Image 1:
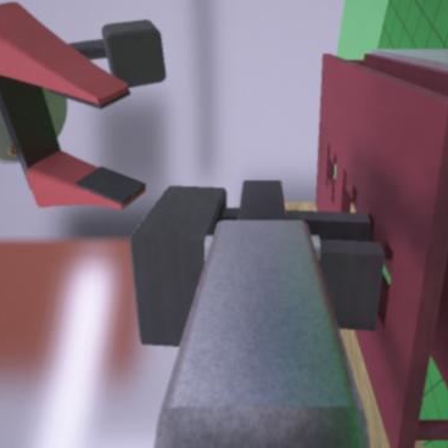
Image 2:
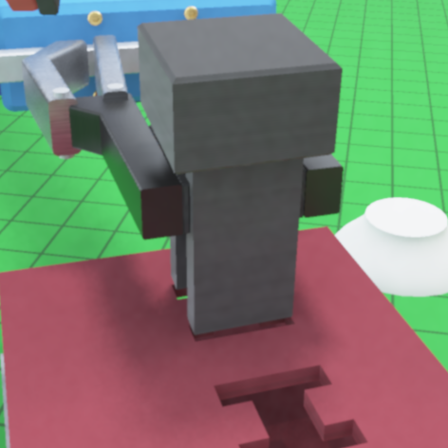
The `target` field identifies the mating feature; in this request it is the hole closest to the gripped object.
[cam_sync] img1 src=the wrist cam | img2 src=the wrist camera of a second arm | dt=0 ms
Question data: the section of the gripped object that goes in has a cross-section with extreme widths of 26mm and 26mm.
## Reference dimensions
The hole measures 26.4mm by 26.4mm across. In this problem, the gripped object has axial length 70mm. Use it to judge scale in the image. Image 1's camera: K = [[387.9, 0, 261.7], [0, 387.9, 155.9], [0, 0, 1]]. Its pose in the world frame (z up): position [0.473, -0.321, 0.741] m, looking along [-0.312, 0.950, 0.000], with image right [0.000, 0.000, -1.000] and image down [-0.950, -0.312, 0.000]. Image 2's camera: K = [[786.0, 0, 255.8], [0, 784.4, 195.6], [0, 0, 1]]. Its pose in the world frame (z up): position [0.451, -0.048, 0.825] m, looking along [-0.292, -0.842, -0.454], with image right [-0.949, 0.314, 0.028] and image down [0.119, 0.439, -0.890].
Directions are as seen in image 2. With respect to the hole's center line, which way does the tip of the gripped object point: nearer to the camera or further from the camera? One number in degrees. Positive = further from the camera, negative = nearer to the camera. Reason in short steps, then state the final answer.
If it were straight, the gripped object would be seen about 56° from end-on
It's seen about 52° from end-on
Its tail end leans 56 - 52 = 4° nearer to the camera, so its tip points further from the camera
Answer: 4

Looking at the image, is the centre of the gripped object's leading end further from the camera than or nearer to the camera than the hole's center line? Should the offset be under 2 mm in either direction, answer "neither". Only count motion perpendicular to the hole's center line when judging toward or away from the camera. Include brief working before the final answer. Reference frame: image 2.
Image 2: tip at x=229, y=295, hole at x=231, y=303
Image 1: tip at x=370, y=268, hole at x=376, y=266
Let g be the gap along the axis, d the offset away from image 2's camera, and s the offset to the right in image 2
s ≈ -0.4 mm
In image 2 it looks 2.3 mm out along the axis: 0.82 g + 0.57 d = 2.3
In image 1 it looks 1.7 mm out along the axis: 0.96 g - 0.17 d + 0.21 s = 1.7
Solving: g = 2.1 mm, d = 1.1 mm
Answer: neither
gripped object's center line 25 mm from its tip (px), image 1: x=292, y=264
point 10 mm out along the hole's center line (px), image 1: x=344, y=266
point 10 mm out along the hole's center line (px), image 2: x=231, y=271
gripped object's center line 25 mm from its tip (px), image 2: x=231, y=215
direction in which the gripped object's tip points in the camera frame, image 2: [-0.03, 0.86, 0.51]
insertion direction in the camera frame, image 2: [-0.03, 0.89, 0.45]
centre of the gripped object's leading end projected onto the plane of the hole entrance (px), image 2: x=229, y=301
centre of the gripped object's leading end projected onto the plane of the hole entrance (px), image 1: x=377, y=268

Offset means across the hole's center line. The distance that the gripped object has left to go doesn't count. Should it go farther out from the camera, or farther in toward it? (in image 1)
Farther out from the camera, 1.0 mm.

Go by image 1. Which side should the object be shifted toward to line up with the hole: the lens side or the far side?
the far side
